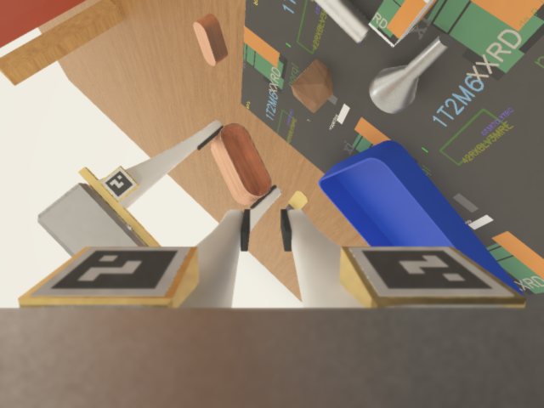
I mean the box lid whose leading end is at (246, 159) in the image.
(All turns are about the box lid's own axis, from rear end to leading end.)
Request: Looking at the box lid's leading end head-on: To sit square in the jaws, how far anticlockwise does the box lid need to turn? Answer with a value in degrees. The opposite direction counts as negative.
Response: 18.4
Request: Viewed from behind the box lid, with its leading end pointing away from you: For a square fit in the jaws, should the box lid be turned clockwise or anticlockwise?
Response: Clockwise
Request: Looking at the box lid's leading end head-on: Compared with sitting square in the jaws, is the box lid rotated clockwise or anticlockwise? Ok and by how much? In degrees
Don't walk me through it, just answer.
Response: Clockwise, 18.4 degrees
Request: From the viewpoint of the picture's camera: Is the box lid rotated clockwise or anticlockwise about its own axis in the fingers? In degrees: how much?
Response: Clockwise, 18.4 degrees
